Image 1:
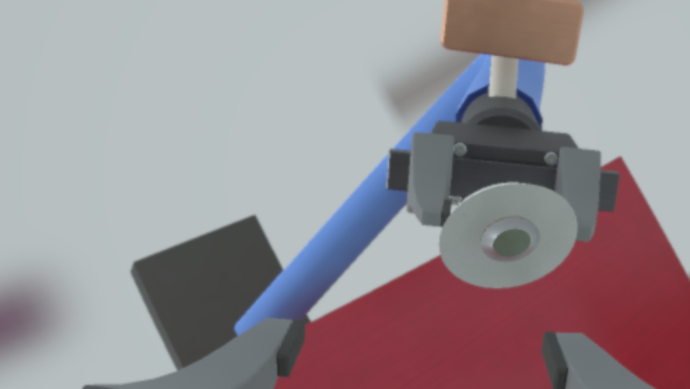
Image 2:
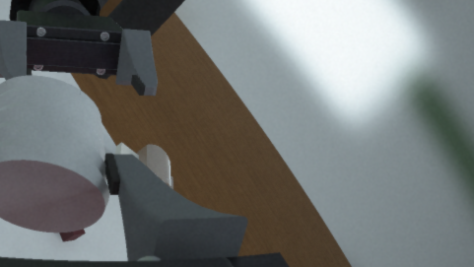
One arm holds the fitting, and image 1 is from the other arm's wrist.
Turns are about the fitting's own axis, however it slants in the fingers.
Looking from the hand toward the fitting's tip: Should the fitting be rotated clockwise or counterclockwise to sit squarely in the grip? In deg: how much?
Counterclockwise, 20°

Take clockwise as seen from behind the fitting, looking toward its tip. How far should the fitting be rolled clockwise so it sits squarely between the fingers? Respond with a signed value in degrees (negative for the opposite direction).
-20

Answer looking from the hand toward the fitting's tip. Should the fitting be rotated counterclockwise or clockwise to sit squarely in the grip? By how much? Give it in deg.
Counterclockwise, 20°

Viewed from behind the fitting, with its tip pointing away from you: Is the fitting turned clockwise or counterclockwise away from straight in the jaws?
Clockwise
